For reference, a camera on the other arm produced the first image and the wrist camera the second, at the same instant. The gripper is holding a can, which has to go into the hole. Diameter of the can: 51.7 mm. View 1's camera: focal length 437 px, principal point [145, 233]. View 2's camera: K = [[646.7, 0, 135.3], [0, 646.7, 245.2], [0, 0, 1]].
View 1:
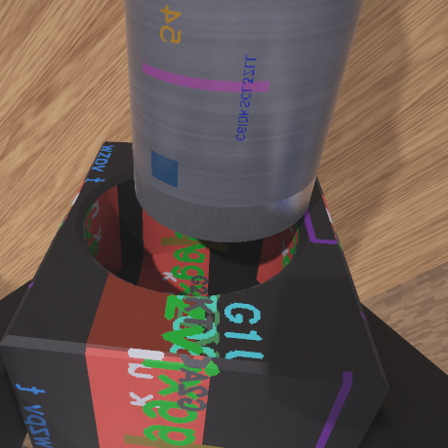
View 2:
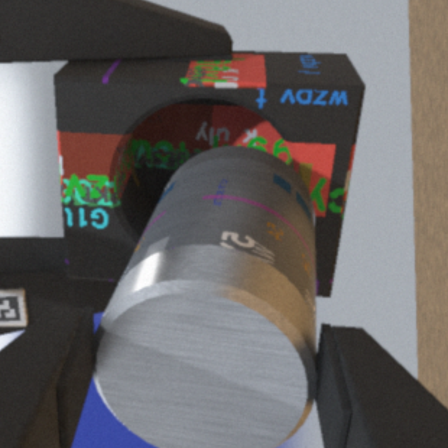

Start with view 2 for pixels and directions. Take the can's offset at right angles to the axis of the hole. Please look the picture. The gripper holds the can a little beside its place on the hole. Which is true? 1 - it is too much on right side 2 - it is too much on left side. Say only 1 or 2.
1
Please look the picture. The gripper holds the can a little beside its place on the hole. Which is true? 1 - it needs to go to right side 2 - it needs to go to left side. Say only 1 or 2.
2
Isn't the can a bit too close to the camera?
No
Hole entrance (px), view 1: [189, 215]
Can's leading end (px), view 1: [219, 189]
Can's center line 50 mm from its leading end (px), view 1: [237, 12]
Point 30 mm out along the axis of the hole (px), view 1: [194, 115]
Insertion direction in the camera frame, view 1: [0.02, 0.80, 0.60]
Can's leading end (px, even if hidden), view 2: [236, 215]
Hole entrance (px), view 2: [203, 188]
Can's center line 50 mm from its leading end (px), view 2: [218, 292]
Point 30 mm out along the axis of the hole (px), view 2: [197, 228]
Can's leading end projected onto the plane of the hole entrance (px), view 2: [236, 213]
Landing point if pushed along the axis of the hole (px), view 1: [219, 195]
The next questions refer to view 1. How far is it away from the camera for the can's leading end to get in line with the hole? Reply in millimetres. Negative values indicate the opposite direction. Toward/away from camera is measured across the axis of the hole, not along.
-11.8
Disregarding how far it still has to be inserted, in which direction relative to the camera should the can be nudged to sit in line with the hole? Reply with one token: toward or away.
toward
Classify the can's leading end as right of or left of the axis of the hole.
Right
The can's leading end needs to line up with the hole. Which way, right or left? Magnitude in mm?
Left, 8.3 mm
